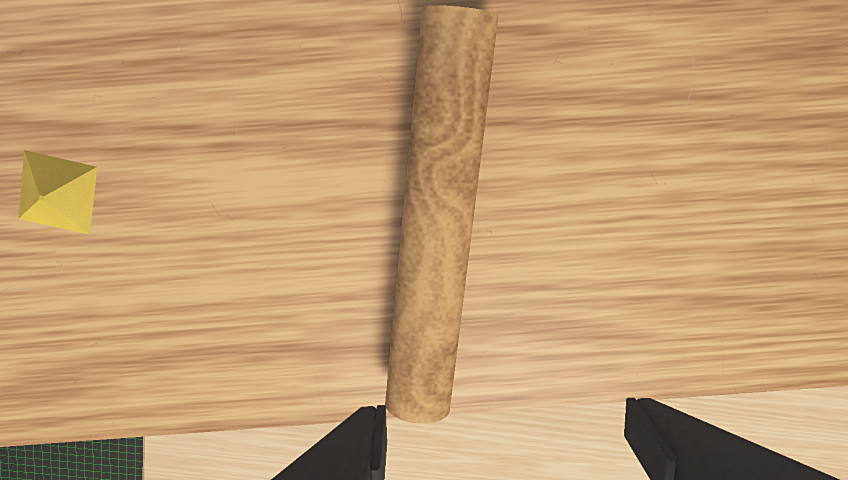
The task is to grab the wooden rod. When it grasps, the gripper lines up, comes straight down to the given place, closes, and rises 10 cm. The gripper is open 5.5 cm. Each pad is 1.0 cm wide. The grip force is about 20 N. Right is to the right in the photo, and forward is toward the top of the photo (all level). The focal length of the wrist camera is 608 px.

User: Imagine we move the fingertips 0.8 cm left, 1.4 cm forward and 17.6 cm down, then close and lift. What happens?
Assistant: It's held firmly, and lifts cleanly.

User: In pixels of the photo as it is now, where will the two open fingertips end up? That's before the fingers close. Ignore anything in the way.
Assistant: (386, 211) and (494, 208)

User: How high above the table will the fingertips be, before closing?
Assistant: 1.8 cm

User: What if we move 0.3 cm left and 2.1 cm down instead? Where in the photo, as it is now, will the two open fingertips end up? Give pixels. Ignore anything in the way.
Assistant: (379, 381) and (587, 375)

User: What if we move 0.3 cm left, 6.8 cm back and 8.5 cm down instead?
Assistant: (392, 460) and (531, 456)
